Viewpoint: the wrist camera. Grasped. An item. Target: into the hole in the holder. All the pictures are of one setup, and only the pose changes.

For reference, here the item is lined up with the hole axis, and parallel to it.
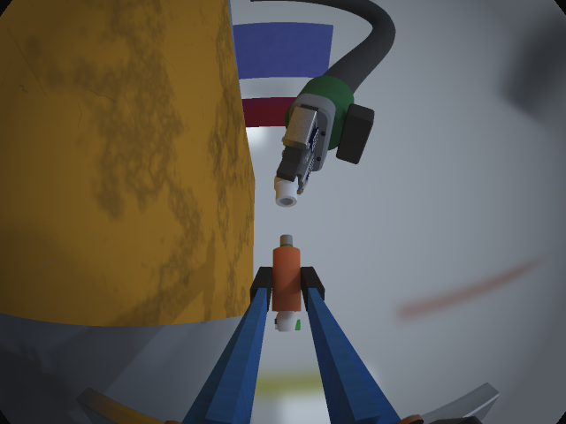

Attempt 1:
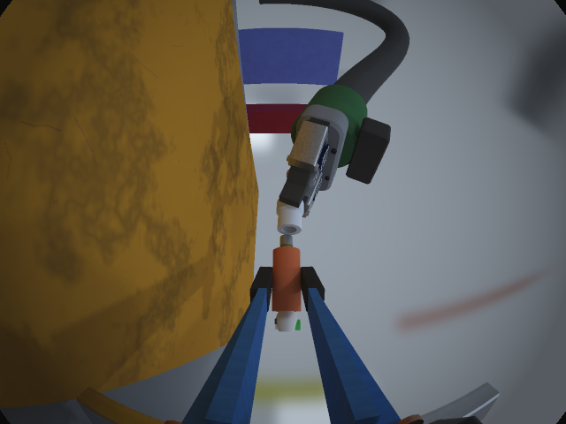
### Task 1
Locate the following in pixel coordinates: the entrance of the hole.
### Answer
(289, 229)
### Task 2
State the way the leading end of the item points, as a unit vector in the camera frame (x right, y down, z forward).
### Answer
[0.00, -0.87, 0.49]

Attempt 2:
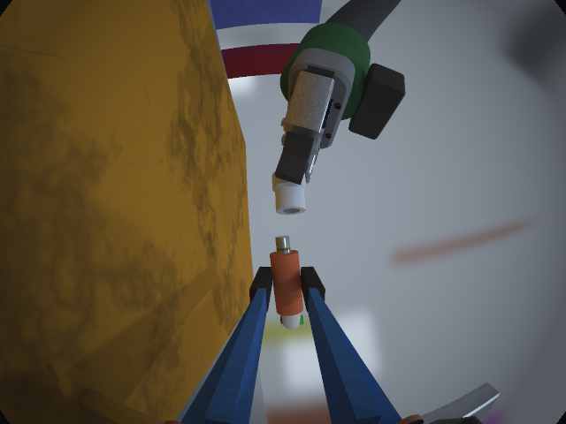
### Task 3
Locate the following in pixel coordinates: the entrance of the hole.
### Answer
(290, 211)
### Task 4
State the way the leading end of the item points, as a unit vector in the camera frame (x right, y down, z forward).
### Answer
[-0.10, -0.99, 0.00]

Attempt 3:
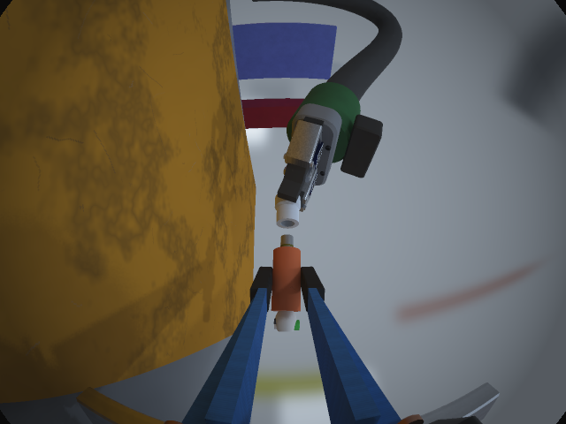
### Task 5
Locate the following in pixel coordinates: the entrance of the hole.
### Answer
(287, 223)
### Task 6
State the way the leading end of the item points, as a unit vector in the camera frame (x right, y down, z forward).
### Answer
[0.02, -0.87, 0.49]

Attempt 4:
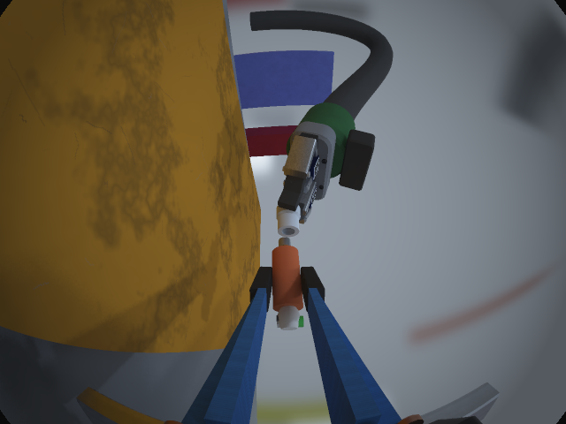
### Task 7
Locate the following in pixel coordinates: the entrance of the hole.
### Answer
(288, 231)
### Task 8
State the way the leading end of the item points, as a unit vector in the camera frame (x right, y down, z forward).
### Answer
[-0.04, -0.73, 0.68]

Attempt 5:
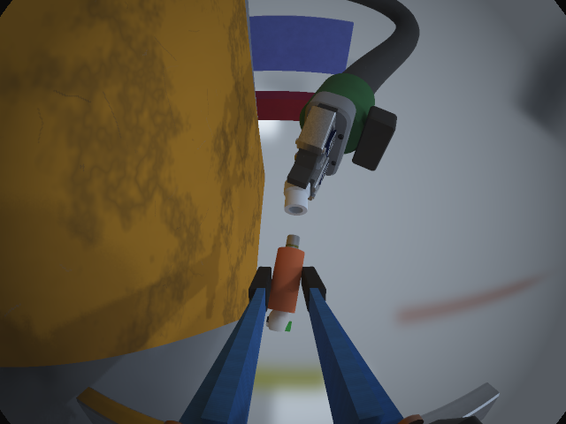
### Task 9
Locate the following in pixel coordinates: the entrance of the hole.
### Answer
(295, 210)
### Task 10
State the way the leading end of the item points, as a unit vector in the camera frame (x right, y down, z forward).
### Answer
[0.18, -0.89, 0.43]

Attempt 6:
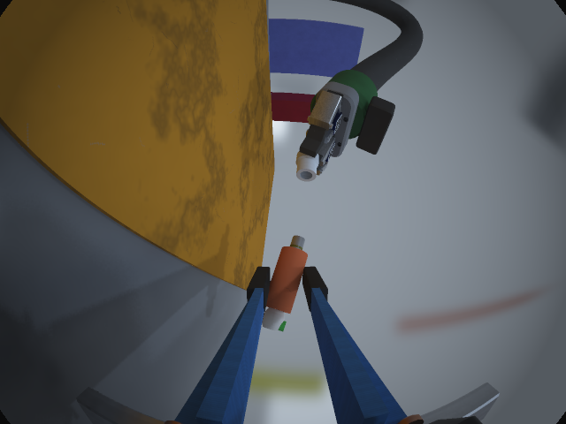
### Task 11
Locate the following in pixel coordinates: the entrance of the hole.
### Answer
(306, 175)
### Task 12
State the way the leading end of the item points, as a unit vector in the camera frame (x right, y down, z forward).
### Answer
[0.30, -0.84, 0.44]

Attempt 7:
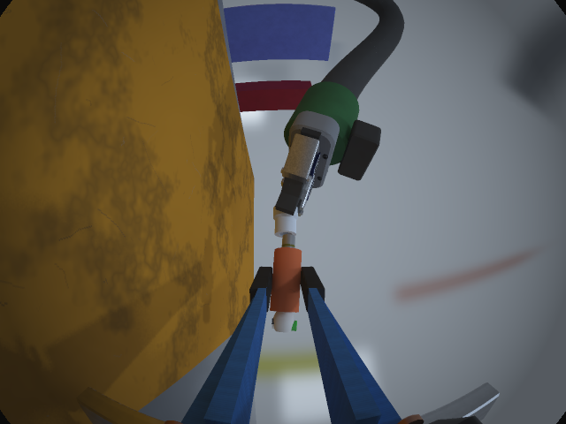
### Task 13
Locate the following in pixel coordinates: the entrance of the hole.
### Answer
(285, 234)
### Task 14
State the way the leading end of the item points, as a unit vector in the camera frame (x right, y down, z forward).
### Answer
[0.07, -0.91, 0.41]
